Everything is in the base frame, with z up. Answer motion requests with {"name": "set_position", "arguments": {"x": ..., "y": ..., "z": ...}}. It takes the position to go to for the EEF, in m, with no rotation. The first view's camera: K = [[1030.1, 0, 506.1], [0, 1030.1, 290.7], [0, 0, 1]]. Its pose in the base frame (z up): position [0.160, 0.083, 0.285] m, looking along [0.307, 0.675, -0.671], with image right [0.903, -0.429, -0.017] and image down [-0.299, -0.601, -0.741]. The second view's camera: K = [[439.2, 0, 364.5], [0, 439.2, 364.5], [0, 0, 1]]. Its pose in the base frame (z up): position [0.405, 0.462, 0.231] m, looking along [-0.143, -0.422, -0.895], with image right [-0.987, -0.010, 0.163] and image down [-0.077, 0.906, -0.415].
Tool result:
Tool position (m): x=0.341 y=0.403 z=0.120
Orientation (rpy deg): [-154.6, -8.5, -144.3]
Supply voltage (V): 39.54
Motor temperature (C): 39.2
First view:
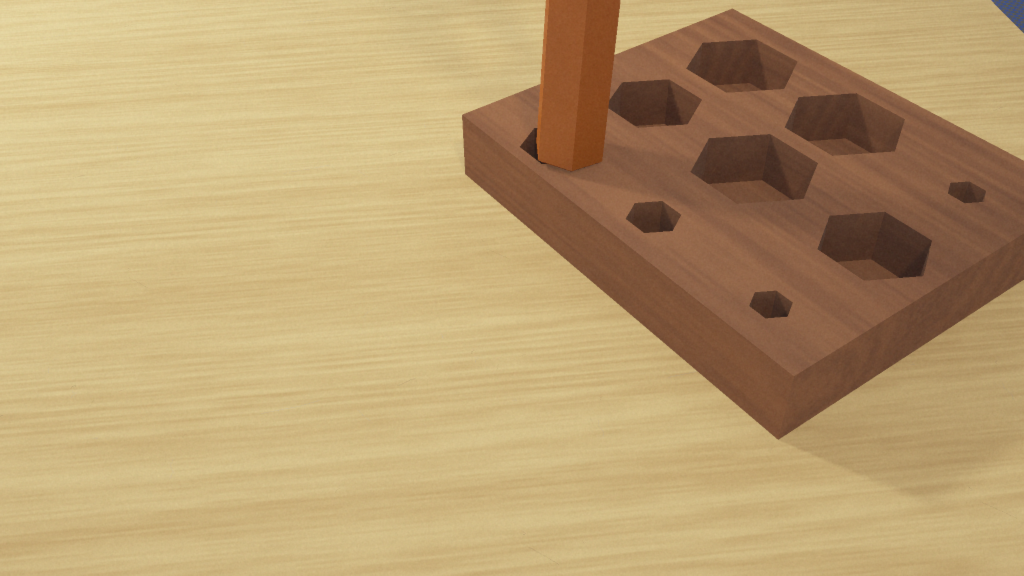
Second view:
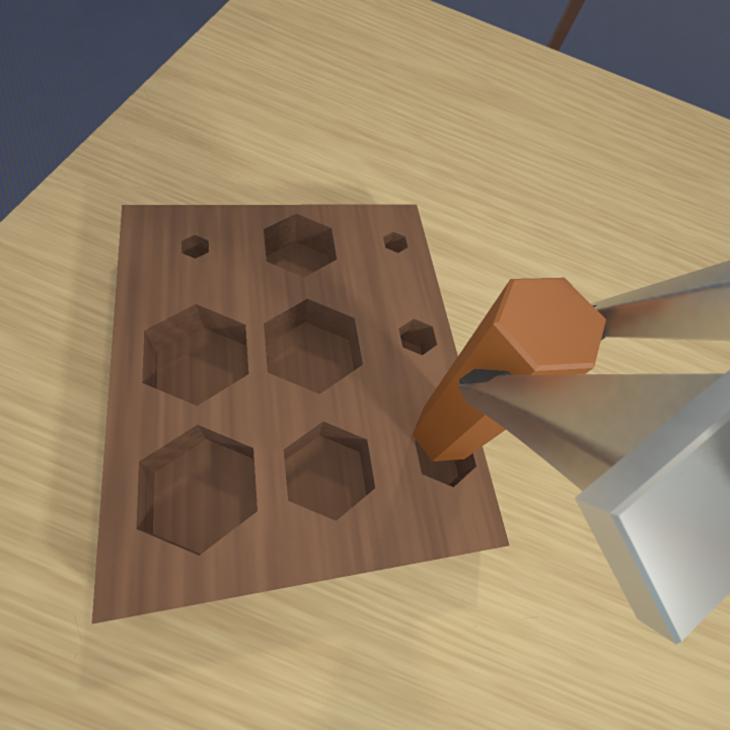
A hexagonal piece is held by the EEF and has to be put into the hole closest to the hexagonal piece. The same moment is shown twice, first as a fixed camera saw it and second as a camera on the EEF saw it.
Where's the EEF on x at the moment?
0.341

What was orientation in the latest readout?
[-154.6, -8.5, -144.3]
